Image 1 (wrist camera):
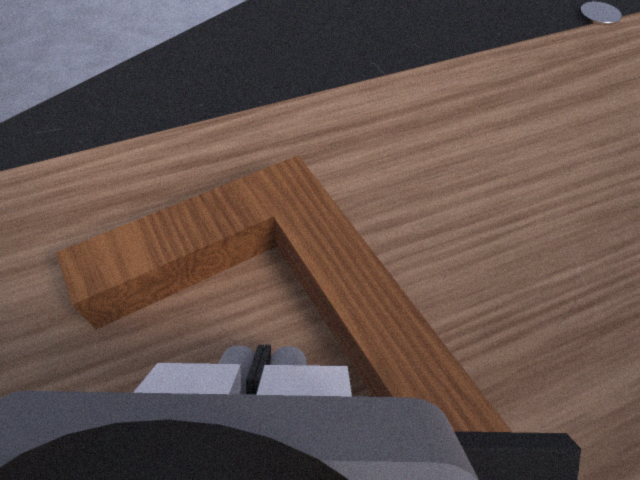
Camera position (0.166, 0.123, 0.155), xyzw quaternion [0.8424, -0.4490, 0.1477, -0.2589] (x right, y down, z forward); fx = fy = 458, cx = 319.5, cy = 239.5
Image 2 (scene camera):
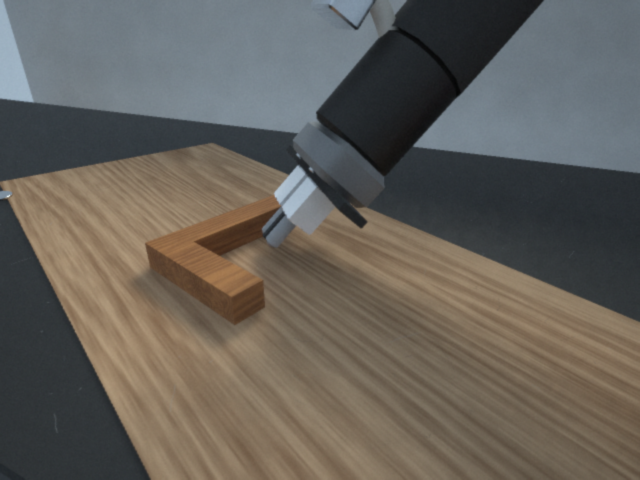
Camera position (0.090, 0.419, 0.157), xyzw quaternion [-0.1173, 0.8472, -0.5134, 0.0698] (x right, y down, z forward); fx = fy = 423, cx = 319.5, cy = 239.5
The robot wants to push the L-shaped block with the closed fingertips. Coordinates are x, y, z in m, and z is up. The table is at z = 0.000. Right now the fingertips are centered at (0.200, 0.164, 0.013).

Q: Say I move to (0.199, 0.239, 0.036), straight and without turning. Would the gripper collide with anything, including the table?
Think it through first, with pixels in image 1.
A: Path of the gripper's tip: (264, 359) to (73, 214)
Height above the table: 0.013 m to 0.036 m
Nothing is in the way.
Answer: No

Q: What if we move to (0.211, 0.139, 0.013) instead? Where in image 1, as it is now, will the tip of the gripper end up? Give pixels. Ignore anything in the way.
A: (351, 375)

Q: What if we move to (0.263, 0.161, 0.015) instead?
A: (372, 228)

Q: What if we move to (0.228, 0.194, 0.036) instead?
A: (237, 218)
